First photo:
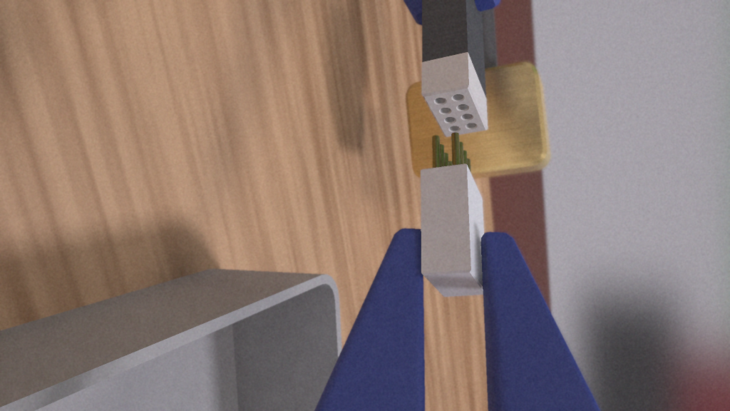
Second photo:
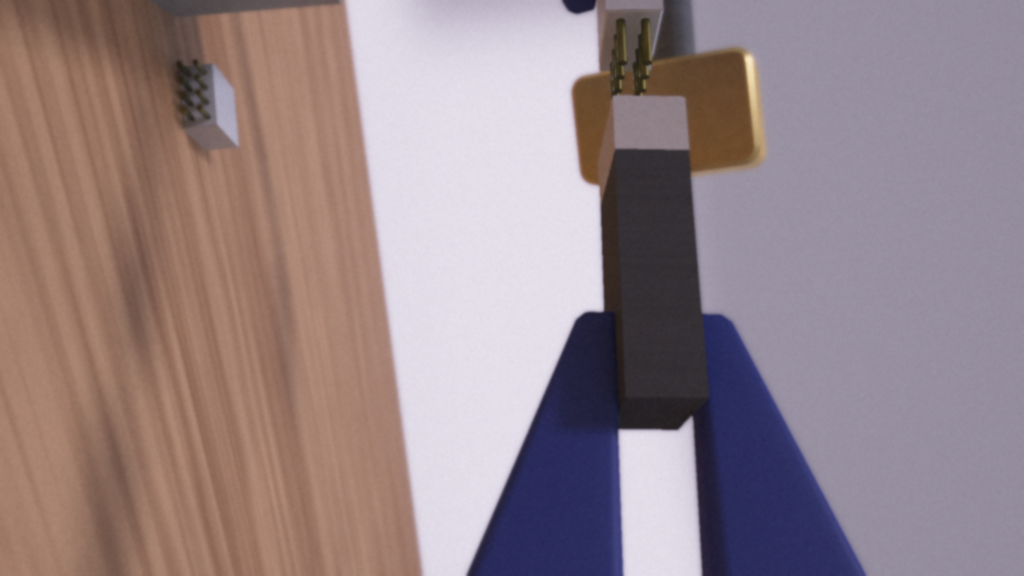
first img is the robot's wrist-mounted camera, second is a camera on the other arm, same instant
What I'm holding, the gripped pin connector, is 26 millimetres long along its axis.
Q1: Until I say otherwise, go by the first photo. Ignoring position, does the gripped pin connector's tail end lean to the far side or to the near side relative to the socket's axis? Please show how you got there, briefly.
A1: Tip at [451, 148]
20 mm back along its center line: [455, 251]
If it were straight, that would be at [454, 250]
The difference has a component of 1.9 px to the far side
At about 2.08 px/mm, that's 1.9 / 2.08 = 0.9 mm
Its tail end leans asin(0.9 / 20) = 3° that way, so its tip points to the near side
Final answer: far side

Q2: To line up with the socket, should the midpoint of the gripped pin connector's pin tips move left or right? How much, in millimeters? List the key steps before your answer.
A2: Tip at [451, 148], socket at [456, 114]
Gap along the axis ≈ 10.6 mm
Pushed straight in, it lands at [450, 101]
Its miss has a component of 5.2 px left
Scale that way ≈ 5.17 px/mm
Offset = 5.2 / 5.17 = 1.0 mm
Final answer: 1.0 mm right

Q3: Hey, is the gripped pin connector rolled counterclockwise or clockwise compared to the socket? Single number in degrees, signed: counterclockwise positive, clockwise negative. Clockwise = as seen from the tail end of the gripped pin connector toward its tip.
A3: -3

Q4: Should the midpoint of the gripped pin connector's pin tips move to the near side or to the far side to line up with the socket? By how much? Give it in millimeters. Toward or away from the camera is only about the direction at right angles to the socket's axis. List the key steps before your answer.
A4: Tip at [451, 148], socket at [456, 114]
Gap along the axis ≈ 10.6 mm
Pushed straight in, it lands at [450, 101]
Its miss has a component of 13.3 px to the near side
Scale that way ≈ 2.9 px/mm
Offset = 13.3 / 2.9 = 4.6 mm
Final answer: 4.6 mm to the far side

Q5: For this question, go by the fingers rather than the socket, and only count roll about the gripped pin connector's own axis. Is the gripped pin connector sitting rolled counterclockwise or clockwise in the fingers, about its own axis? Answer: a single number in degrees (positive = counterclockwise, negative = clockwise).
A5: 23
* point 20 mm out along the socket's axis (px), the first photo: [458, 205]
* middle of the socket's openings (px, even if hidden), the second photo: [638, 129]
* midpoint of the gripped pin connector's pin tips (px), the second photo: [631, 84]
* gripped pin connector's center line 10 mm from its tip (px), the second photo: [628, 26]
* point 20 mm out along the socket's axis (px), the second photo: [632, 10]
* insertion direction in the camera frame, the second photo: [-0.01, 0.93, -0.37]
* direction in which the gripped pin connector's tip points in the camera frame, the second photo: [-0.01, 0.94, -0.33]
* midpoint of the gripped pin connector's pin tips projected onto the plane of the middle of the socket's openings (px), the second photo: [634, 147]

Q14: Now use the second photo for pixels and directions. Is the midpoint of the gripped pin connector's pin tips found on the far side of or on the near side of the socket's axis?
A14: far side

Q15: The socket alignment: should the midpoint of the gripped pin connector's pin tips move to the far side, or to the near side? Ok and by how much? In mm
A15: 4.6 mm to the near side
